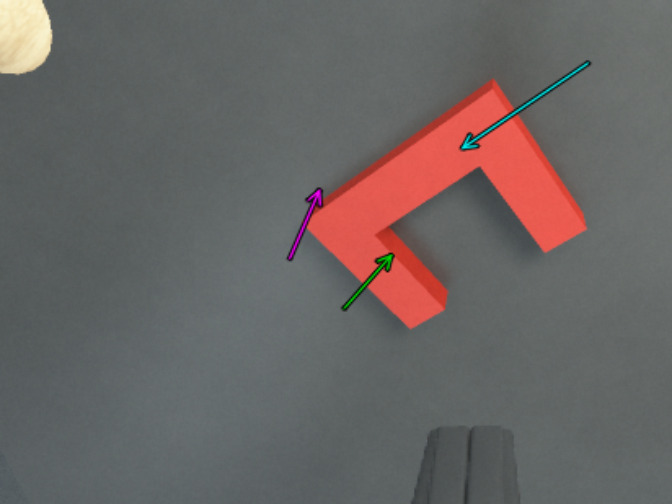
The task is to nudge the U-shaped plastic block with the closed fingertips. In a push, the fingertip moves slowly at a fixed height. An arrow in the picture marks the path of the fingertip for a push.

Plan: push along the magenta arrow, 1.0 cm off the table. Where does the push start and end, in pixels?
From [289, 258] to [319, 190]

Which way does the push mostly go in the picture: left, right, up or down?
up

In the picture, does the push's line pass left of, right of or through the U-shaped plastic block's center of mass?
Left of it

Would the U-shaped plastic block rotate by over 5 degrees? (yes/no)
yes
